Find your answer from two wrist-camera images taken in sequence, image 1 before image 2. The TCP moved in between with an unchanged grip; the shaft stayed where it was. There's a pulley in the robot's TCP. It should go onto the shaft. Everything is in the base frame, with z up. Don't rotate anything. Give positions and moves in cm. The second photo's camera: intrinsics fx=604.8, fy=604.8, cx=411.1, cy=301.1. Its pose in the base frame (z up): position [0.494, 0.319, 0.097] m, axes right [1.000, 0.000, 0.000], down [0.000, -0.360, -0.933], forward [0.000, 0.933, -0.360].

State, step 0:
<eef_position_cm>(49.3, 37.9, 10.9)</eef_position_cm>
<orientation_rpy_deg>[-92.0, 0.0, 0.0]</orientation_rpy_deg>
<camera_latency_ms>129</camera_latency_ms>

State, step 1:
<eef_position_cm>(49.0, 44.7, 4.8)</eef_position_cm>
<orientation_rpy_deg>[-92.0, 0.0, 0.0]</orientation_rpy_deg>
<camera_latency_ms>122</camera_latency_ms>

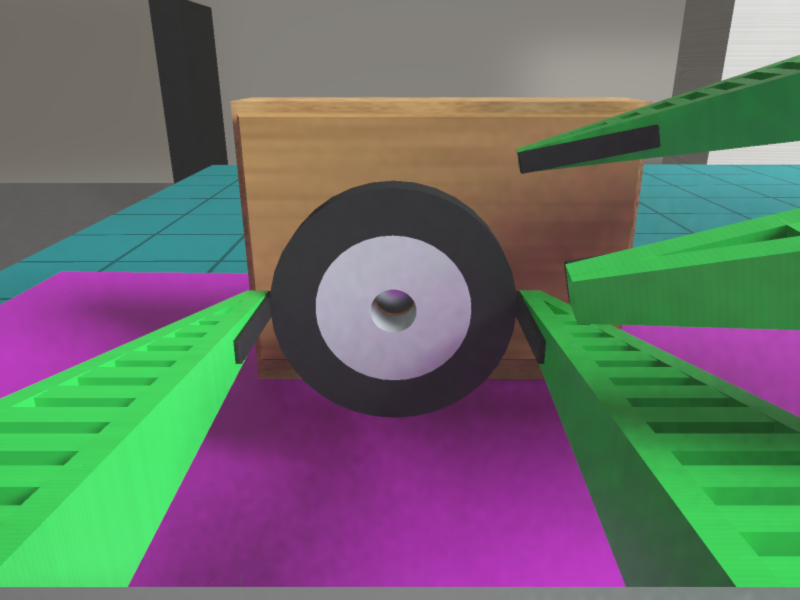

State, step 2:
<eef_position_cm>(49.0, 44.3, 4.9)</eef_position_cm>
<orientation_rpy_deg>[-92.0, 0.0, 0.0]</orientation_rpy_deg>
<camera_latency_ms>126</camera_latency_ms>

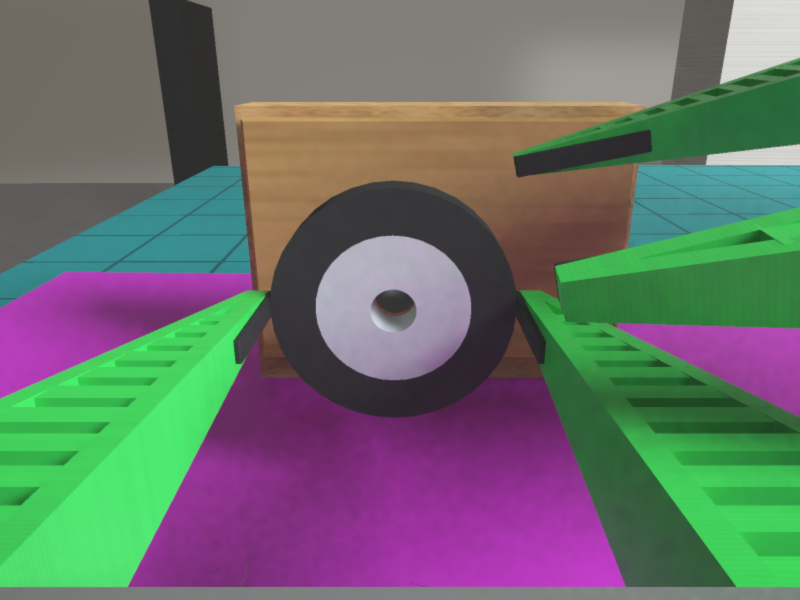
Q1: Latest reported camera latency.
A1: 126 ms

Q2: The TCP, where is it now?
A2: (49.0, 44.3, 4.9)

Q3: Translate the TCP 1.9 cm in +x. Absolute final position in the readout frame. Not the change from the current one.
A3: (50.9, 44.3, 4.9)
